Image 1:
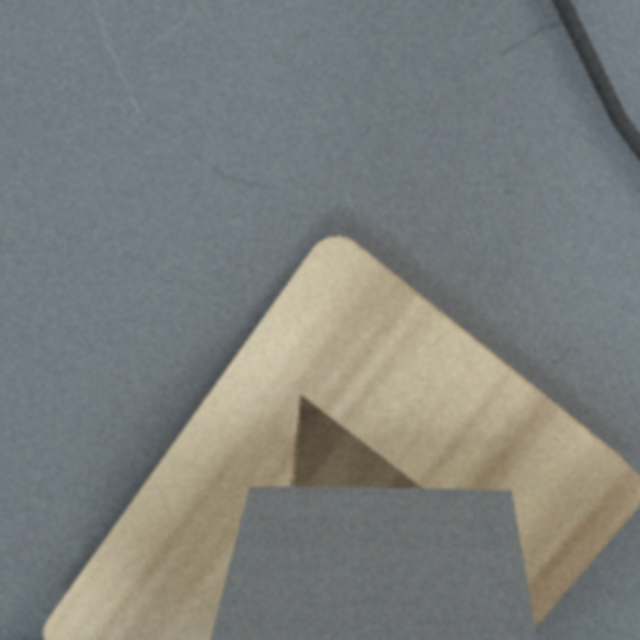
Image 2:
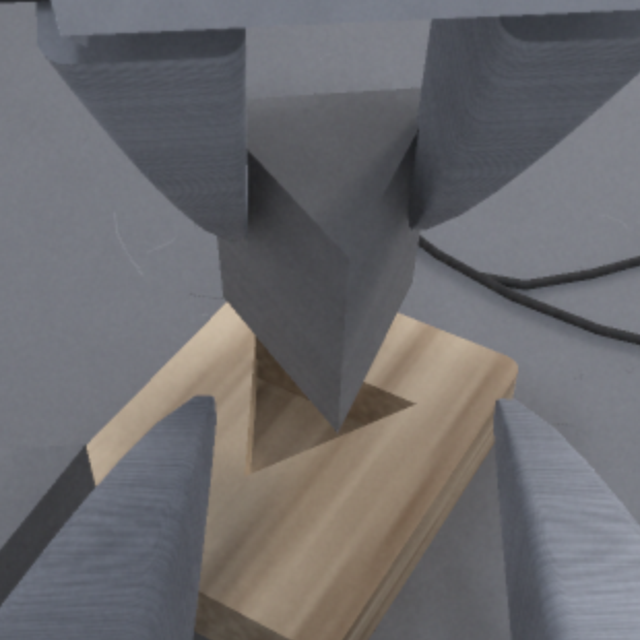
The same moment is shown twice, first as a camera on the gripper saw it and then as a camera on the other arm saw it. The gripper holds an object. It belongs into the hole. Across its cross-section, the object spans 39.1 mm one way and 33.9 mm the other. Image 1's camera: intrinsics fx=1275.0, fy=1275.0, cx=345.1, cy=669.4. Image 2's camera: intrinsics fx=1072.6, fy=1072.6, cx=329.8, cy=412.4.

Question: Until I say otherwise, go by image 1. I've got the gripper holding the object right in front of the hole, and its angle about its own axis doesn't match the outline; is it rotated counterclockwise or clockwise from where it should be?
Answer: It's rotated 37° counterclockwise from where it should be.
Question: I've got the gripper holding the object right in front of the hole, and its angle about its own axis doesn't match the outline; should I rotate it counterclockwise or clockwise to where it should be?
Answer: Rotate it 37° clockwise.
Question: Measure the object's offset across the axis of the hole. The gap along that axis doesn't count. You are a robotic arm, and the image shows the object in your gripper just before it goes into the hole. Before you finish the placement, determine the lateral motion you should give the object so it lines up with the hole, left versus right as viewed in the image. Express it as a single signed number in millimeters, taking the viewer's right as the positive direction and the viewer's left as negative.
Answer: -4 mm
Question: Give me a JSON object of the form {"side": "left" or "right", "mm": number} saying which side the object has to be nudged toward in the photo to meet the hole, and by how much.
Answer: {"side": "left", "mm": 4}
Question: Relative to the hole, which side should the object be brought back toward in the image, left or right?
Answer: Left
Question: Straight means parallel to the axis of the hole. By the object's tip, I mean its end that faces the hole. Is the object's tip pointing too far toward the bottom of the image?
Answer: No
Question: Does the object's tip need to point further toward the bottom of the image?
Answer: Yes
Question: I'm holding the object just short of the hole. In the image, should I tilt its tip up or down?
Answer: Down
